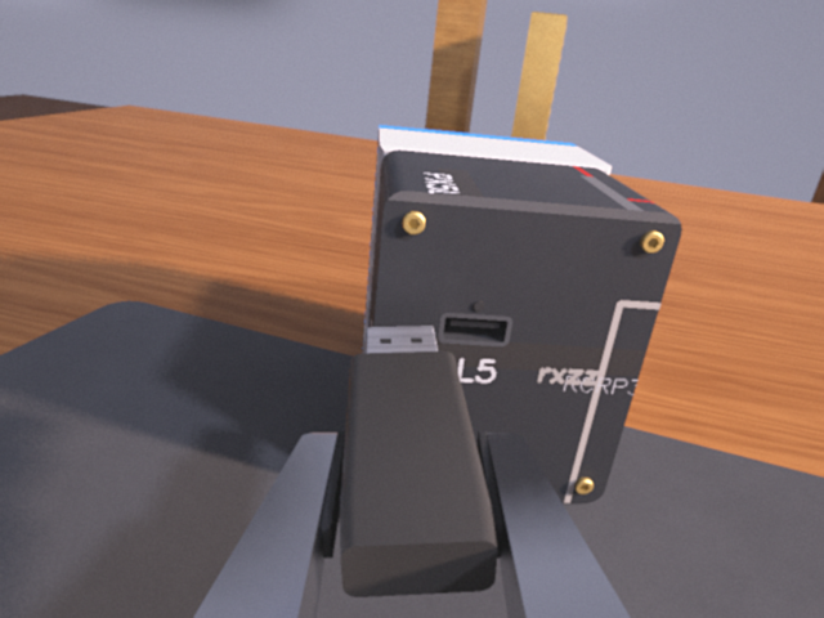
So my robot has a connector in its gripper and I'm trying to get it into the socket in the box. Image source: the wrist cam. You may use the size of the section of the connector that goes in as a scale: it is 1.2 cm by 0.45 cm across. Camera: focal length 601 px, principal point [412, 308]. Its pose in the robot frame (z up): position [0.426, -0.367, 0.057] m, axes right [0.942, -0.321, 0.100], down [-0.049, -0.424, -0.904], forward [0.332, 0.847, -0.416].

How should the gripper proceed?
Turn the connector 6 deg clockwise, as seen from its rear end. Move the connector 14 mm right and 5 mm away from the camera. Then guide it straight in.

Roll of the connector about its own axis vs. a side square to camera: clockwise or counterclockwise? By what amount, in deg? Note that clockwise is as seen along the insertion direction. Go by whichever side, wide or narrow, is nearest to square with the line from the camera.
clockwise, 4 deg

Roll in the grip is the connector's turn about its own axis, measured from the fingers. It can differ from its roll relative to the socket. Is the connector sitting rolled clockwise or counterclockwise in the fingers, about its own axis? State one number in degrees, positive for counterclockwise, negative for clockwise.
0

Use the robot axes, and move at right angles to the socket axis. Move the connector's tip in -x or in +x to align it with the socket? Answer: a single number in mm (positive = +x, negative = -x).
14

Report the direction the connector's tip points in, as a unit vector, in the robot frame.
[0.27, 0.96, 0.00]

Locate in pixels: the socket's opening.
[475, 329]

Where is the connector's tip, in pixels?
[399, 337]

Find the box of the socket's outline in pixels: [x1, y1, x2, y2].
[442, 316, 508, 342]

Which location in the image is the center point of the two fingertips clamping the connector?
[411, 444]

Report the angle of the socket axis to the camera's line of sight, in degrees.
29 deg

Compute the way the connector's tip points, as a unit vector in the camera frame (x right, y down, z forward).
[-0.06, -0.42, 0.90]

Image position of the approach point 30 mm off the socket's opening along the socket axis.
[505, 421]

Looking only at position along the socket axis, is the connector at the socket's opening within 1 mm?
no

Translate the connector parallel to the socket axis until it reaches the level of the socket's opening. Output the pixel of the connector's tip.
[398, 321]

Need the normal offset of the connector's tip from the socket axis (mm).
15 mm
